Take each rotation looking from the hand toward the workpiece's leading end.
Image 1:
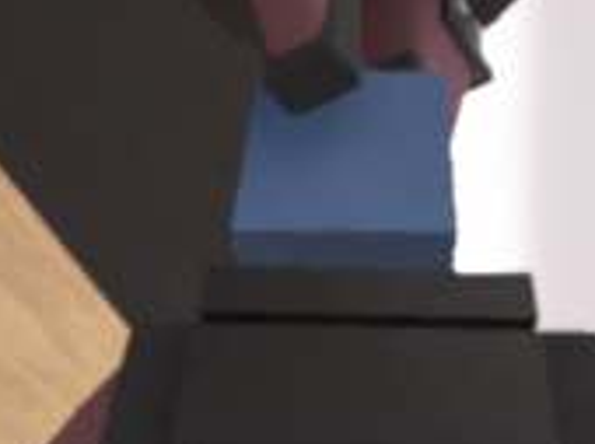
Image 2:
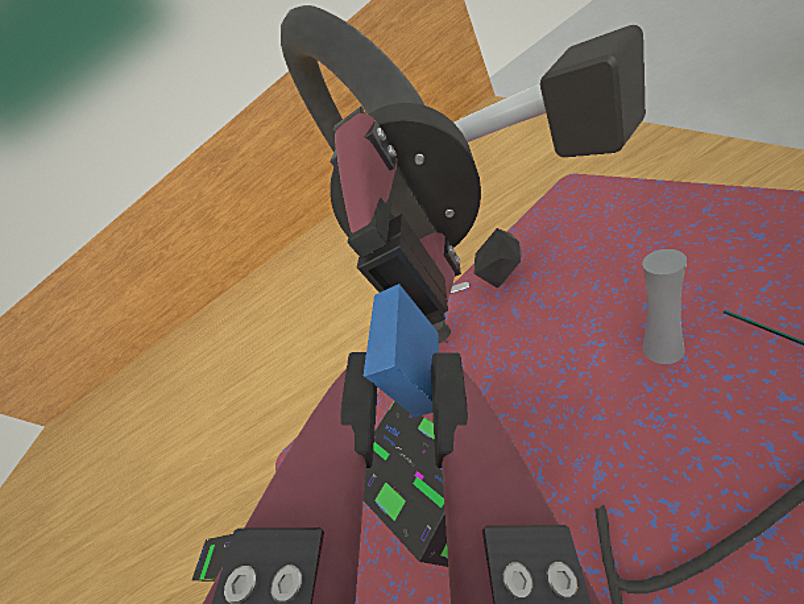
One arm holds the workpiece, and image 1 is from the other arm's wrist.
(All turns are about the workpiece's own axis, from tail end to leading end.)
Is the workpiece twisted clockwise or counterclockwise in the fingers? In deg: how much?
counterclockwise, 31°
